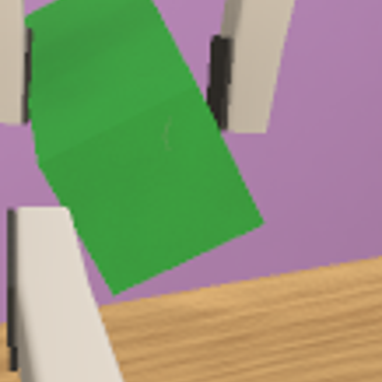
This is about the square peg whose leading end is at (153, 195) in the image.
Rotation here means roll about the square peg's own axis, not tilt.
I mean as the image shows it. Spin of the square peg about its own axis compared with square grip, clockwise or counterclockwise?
counterclockwise

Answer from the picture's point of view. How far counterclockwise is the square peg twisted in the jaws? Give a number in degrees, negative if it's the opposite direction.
+30.9

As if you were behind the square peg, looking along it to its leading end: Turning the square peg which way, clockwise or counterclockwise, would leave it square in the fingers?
counterclockwise
